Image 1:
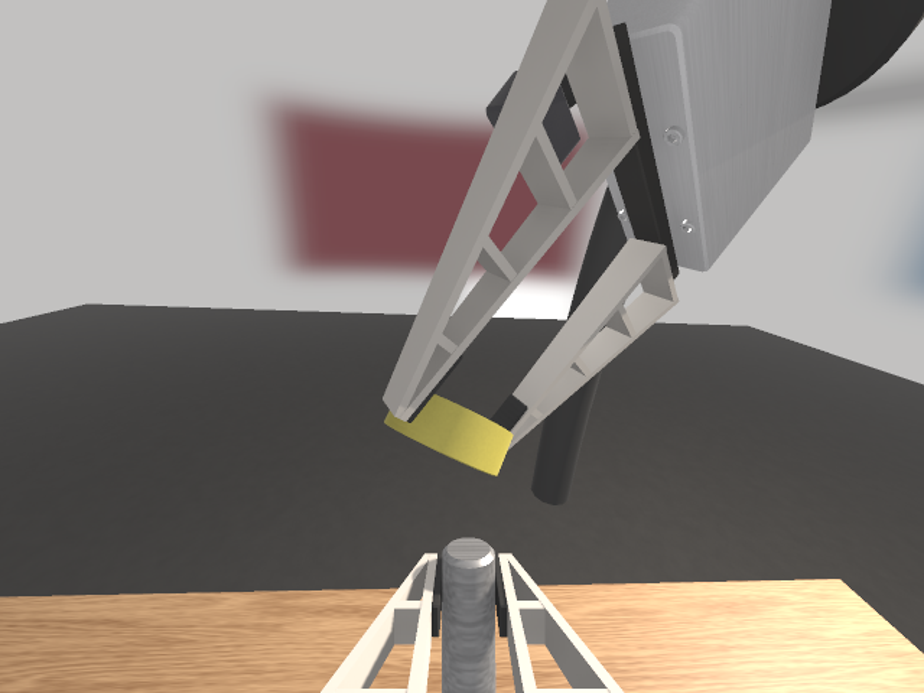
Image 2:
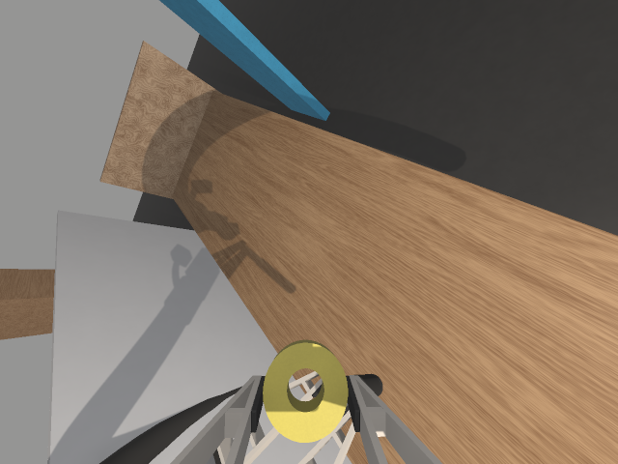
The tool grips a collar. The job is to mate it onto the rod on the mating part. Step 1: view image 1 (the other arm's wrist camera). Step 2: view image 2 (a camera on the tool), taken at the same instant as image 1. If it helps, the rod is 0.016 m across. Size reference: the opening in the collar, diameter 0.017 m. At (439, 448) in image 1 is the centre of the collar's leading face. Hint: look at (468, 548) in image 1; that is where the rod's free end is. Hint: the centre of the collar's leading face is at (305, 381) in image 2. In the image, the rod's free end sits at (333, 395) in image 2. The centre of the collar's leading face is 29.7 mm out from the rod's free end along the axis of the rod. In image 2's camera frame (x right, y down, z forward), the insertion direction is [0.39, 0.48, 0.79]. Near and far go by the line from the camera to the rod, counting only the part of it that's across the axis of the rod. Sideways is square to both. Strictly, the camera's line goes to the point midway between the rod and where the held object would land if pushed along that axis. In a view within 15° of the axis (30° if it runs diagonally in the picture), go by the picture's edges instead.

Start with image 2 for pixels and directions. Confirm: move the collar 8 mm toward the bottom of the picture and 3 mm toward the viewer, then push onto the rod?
No. Swing the collar's back end 15° toward the top of the picture and 23° away from the viewer, pivoting on its leading end. Then make that move, and push it straight on.
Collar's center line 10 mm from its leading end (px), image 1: (453, 419)
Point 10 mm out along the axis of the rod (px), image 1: (468, 514)
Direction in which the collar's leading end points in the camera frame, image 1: [-0.42, 0.88, -0.24]
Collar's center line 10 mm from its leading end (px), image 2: (305, 387)
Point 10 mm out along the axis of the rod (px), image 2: (327, 397)
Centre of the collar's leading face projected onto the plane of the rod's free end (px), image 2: (325, 379)
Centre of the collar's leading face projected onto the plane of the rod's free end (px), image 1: (439, 546)
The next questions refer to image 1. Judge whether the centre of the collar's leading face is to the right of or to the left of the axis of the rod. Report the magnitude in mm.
Left, 9 mm
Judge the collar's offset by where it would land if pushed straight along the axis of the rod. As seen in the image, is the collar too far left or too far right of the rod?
Too far left
